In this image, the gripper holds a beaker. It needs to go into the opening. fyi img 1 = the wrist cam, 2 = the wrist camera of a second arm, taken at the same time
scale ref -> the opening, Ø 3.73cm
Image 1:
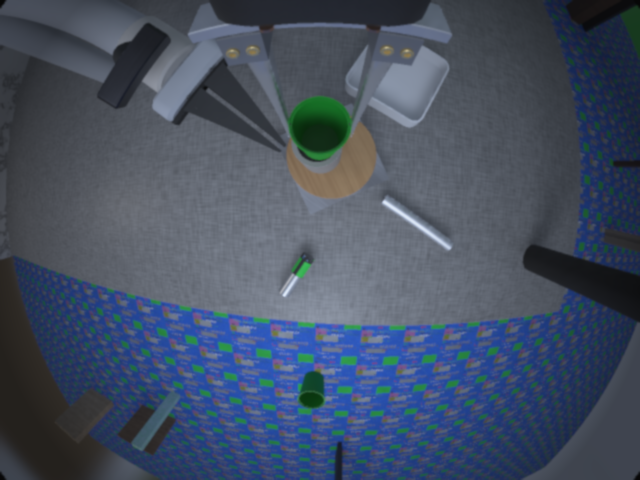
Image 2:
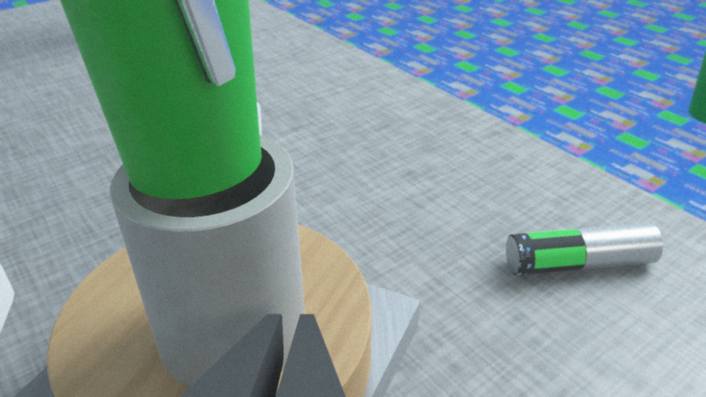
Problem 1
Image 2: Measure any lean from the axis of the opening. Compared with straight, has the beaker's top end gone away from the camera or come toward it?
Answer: Away
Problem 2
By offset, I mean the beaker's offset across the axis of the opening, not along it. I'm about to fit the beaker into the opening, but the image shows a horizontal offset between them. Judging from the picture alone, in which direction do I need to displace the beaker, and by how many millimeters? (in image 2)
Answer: Right, 1.3 mm.
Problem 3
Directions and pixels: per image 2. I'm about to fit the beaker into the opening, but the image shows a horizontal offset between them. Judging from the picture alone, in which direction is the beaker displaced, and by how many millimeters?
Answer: Left, 1.3 mm.
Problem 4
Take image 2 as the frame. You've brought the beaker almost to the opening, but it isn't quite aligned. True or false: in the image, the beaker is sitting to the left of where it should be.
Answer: True
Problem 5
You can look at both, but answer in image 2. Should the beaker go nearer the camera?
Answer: Yes
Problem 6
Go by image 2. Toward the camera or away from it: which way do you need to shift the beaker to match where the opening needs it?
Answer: Toward
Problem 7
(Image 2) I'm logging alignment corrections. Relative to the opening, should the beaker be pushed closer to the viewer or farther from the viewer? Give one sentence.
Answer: It should be pushed closer to the viewer.
